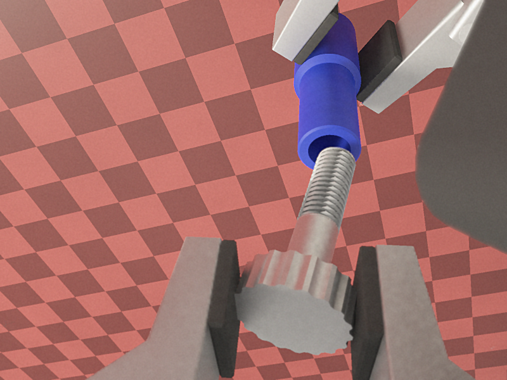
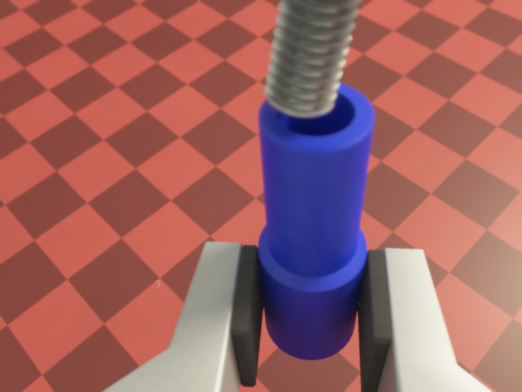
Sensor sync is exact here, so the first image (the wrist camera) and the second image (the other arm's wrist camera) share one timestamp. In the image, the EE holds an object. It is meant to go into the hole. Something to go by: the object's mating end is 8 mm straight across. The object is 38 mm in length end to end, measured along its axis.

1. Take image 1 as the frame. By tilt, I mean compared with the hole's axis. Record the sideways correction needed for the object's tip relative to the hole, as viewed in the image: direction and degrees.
Left, 12°

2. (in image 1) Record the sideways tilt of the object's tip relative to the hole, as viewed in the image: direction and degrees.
Right, 12°

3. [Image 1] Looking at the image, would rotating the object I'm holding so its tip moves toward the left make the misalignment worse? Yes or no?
No

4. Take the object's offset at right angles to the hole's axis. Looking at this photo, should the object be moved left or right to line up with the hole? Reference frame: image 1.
It should be moved left.

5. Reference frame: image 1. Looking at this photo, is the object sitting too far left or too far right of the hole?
It's sitting too far right.

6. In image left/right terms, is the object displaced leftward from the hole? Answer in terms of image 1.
No

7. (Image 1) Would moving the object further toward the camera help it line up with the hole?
Yes

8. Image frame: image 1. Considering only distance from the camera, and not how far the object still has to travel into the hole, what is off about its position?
It is too far from the camera

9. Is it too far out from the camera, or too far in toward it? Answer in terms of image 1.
Too far out from the camera, 1.3 mm.
